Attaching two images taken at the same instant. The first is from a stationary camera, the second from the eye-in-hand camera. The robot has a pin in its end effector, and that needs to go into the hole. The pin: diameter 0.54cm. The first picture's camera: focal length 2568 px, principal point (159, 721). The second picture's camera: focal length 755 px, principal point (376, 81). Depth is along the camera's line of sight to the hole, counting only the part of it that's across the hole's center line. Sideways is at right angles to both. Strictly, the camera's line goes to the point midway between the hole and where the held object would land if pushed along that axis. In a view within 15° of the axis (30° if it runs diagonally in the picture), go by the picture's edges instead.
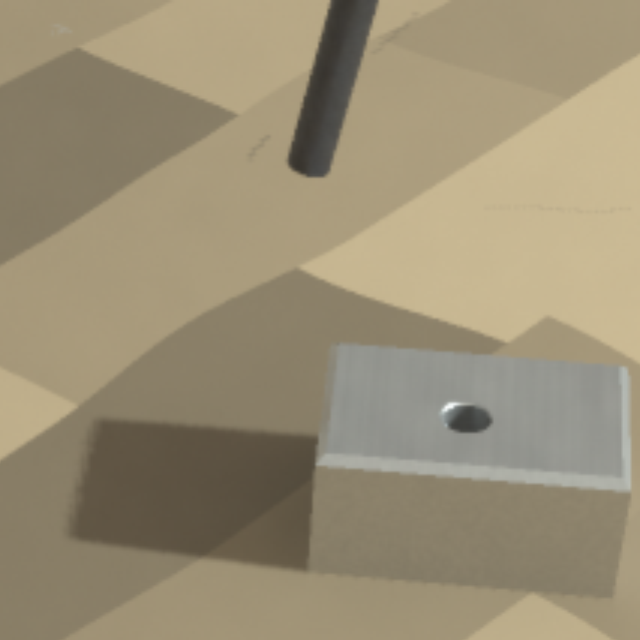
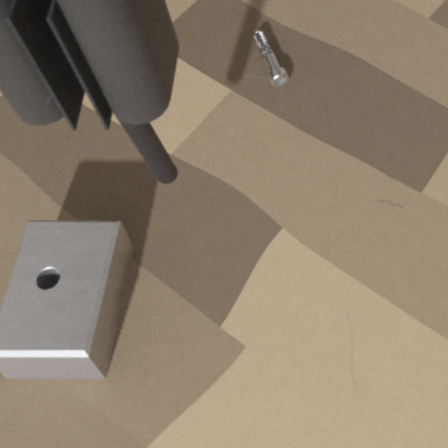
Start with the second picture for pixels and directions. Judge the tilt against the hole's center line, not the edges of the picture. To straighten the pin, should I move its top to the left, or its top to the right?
Top to the right
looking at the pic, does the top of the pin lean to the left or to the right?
left
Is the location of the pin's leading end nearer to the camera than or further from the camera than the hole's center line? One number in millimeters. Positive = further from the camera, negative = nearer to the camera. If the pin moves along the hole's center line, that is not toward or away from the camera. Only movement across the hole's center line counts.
1.5
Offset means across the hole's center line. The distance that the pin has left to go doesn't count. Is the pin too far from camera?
Yes
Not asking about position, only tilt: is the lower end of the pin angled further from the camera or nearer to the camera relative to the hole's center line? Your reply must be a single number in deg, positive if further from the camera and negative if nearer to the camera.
9
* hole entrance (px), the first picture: (466, 417)
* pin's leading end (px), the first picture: (308, 165)
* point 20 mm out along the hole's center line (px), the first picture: (483, 271)
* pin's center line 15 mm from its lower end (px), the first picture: (338, 56)
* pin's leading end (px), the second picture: (167, 174)
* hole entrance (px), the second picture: (47, 278)
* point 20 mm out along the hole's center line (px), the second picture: (20, 241)
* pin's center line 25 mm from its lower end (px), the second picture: (141, 133)
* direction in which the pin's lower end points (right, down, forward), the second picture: [-0.01, 0.48, 0.88]
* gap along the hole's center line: 14.8 mm
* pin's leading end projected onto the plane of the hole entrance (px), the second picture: (177, 203)
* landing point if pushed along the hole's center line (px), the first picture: (302, 269)
